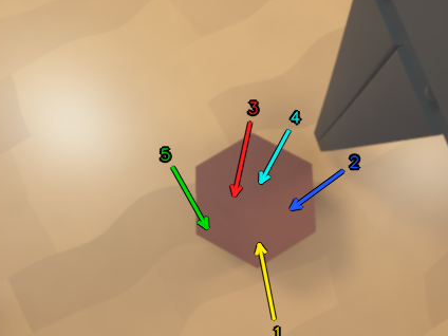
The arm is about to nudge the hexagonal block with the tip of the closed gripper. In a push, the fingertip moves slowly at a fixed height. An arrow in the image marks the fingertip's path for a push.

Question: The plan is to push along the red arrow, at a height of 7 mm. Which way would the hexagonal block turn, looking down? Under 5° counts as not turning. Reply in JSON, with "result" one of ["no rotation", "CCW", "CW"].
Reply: {"result": "CCW"}
